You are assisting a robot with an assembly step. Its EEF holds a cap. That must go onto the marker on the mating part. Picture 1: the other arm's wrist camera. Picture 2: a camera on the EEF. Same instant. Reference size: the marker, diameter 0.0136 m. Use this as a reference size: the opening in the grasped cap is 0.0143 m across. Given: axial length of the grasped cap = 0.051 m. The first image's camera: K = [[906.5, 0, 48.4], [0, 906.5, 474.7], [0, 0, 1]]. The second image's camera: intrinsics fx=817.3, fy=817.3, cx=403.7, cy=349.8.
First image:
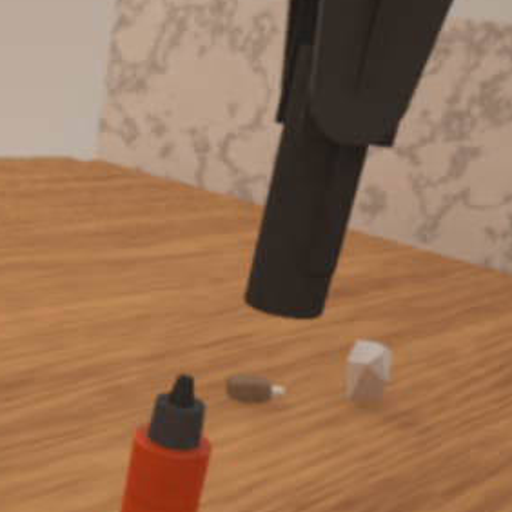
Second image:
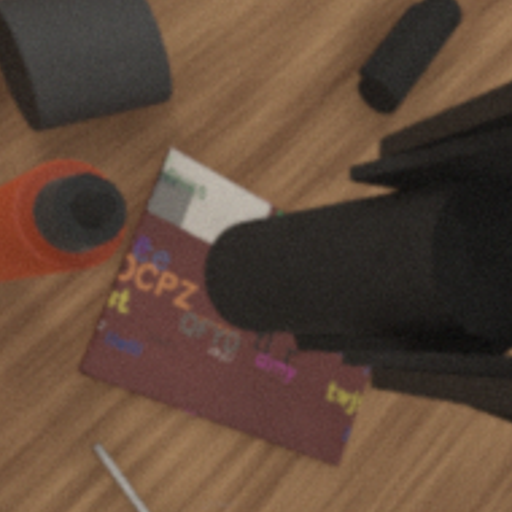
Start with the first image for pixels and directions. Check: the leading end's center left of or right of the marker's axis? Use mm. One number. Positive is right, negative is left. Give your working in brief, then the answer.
Leading end at [282, 307], marker at [186, 377]
Gap along the axis ≈ 22.9 mm
Pushed straight on, it lands at [258, 403]
Its miss has a component of 76.6 px right
Scale that way ≈ 4.32 px/mm
Offset = 76.6 / 4.32 = 17.7 mm
=> +17.7
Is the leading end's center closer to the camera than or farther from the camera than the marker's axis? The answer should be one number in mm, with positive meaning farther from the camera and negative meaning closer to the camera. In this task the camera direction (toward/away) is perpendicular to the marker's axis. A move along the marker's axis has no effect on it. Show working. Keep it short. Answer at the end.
The first image: leading end at [282, 307], marker at [186, 377]
The second image: leading end at [255, 276], marker at [104, 205]
Let g be the gap along the axis, d the offset away from the first image's camera, and s the offset to the right in the first image
s ≈ 17.7 mm
In the first image it looks 18.8 mm out along the axis: 0.94 g + 0.34 d - 0.01 s = 18.8
In the second image it looks 16.8 mm across the axis (down is positive): -0.79 d + 0.62 s = 16.8
Solving: g = 22.9 mm, d = -7.4 mm
=> -7.4
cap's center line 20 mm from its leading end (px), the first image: [305, 214]
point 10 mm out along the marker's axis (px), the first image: [194, 337]
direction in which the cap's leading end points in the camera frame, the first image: [-0.12, 0.88, 0.46]
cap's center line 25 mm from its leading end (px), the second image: [349, 268]
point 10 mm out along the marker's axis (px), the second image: [126, 198]
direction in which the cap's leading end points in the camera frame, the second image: [-0.63, -0.03, 0.78]
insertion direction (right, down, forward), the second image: [-0.63, -0.03, 0.78]
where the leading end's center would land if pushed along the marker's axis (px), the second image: [191, 281]
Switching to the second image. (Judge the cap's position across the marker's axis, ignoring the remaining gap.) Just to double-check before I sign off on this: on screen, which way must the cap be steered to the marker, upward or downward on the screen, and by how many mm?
Upward, 15.2 mm
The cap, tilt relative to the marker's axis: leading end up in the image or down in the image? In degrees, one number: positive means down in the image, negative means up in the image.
0
